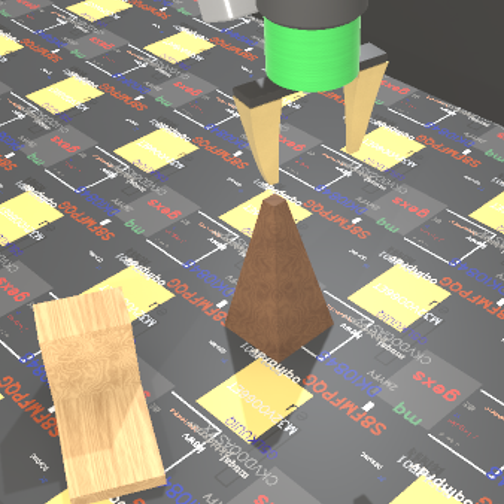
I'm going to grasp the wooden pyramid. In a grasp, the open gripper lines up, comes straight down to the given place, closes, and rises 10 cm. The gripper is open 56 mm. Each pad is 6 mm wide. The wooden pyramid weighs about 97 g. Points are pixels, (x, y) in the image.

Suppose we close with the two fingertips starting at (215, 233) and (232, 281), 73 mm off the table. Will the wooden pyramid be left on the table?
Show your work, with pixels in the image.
Way in: clear.
Between the pads: nothing. They close 16 mm to the side of it.
Answer: Yes.
